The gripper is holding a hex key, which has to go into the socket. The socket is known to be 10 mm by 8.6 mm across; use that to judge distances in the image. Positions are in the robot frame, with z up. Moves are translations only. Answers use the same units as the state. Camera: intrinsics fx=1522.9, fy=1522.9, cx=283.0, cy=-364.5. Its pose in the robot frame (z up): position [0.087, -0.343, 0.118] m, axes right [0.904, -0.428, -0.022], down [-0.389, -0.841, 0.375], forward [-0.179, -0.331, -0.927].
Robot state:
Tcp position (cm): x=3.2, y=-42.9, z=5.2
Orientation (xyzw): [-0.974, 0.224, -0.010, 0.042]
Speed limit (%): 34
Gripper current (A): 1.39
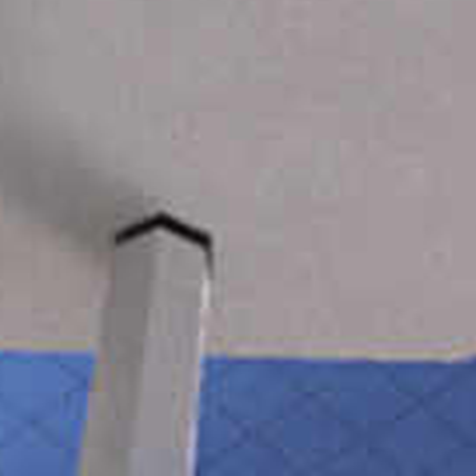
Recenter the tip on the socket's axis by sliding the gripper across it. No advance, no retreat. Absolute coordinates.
x=3.2, y=-42.9, z=5.2

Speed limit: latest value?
34%

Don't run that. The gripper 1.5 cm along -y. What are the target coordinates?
x=3.2, y=-44.4, z=5.2
